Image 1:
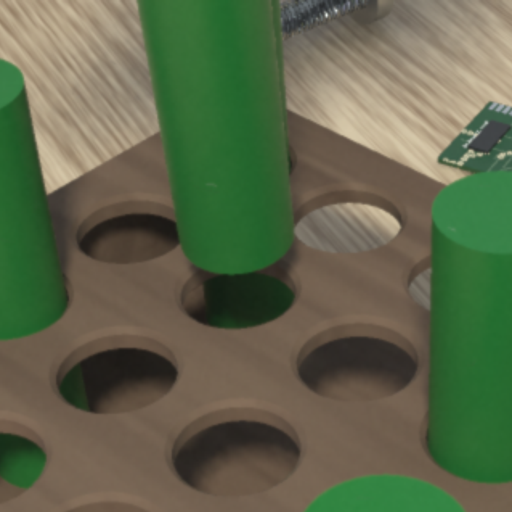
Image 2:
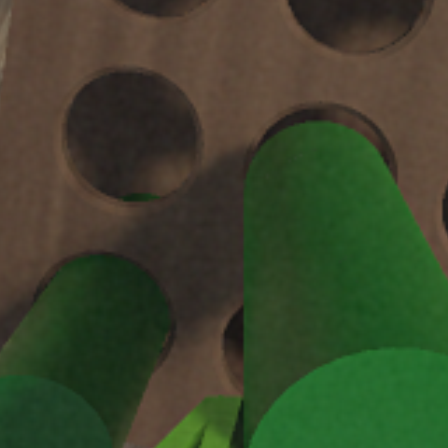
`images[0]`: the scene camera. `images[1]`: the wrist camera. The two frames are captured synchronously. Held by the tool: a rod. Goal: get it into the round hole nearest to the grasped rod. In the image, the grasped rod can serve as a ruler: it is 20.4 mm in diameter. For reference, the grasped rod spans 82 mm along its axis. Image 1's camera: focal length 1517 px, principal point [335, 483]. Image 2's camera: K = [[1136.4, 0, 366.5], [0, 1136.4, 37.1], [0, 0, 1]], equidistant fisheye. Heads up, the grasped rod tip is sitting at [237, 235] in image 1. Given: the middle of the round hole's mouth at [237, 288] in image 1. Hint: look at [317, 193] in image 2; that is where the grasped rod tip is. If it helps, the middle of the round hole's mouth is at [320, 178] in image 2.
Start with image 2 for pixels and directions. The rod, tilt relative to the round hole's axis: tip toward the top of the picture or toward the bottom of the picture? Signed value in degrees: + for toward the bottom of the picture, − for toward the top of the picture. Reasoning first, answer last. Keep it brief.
Tip at [317, 193]
50 mm back along its center line: [349, 321]
If it were straight, that would be at [304, 331]
The difference has a component of 9.8 px toward the top of the picture
At about 9.54 px/mm, that's 9.8 / 9.54 = 1.0 mm
Its back end leans asin(1.0 / 50) = 1° that way, so its tip points toward the bottom of the picture
Answer: 1
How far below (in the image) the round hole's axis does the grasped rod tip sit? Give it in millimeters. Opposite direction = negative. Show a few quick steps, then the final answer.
Tip at [317, 193], round hole at [320, 178]
Gap along the axis ≈ 12.2 mm
Pushed straight in, it lands at [319, 171]
Its miss has a component of 6.4 px toward the top of the picture
Scale that way ≈ 6.49 px/mm
Offset = 6.4 / 6.49 = 1.0 mm
Answer: -1.0
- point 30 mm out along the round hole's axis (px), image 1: [224, 146]
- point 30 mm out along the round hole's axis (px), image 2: [314, 239]
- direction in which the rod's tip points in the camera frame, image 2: [-0.10, -0.11, 0.99]
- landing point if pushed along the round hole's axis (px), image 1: [242, 290]
